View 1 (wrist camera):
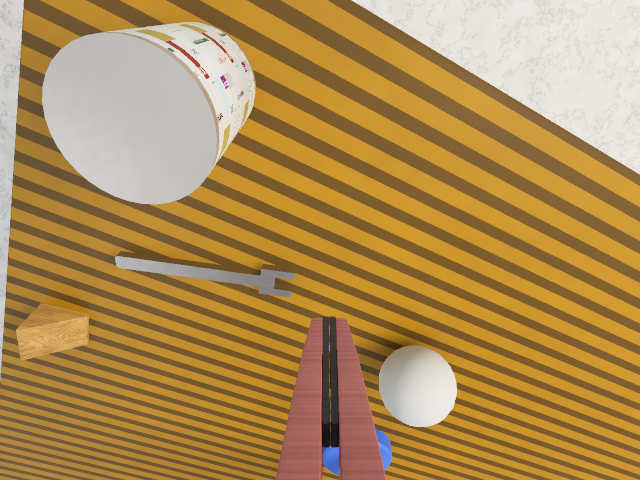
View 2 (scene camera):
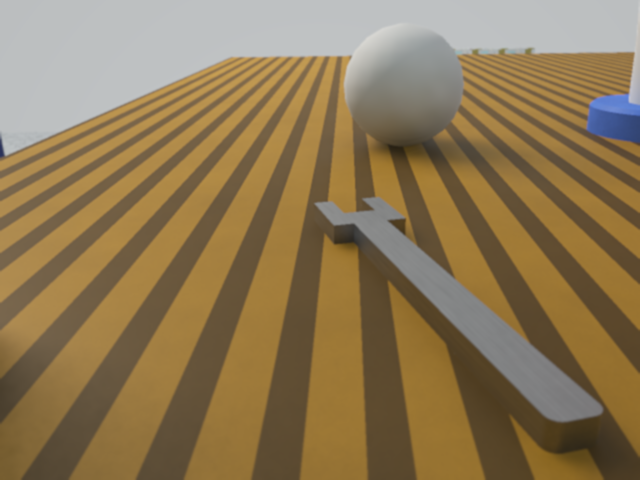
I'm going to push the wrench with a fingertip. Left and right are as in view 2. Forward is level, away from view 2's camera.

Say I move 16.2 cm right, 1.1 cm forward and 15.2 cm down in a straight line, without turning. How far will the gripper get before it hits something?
All the way
